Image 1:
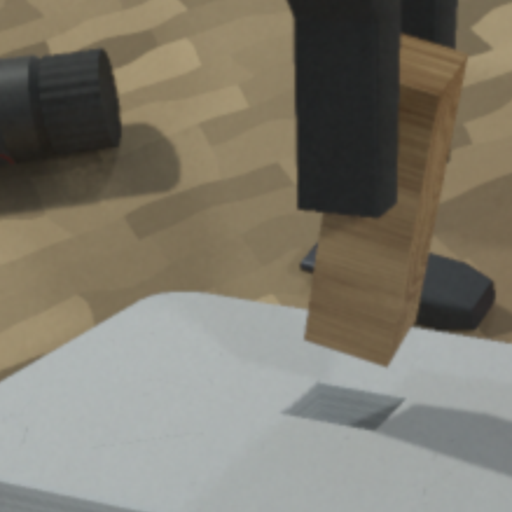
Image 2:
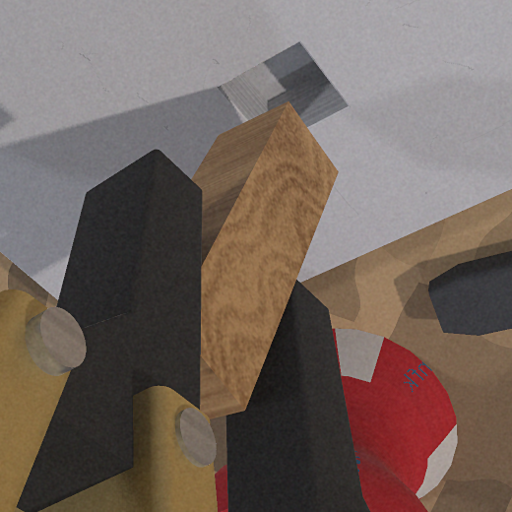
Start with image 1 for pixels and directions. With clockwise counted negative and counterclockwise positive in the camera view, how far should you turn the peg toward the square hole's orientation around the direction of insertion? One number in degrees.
-3°

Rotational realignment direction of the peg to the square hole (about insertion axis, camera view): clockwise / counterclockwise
clockwise

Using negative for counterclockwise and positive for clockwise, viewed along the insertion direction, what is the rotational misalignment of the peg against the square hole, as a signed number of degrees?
-3°

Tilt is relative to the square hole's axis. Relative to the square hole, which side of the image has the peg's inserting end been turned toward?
Left

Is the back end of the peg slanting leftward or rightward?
It slants rightward.

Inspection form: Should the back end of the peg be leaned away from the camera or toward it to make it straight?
The back end should be leaned 18° away from the camera.

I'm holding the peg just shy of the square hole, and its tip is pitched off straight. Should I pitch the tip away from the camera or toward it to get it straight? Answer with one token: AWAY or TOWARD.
TOWARD

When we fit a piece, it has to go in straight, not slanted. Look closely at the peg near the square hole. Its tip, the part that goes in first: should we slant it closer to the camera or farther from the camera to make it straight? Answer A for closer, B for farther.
A

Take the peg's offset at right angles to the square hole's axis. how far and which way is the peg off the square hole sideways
2 mm right

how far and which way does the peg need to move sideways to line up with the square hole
2 mm left
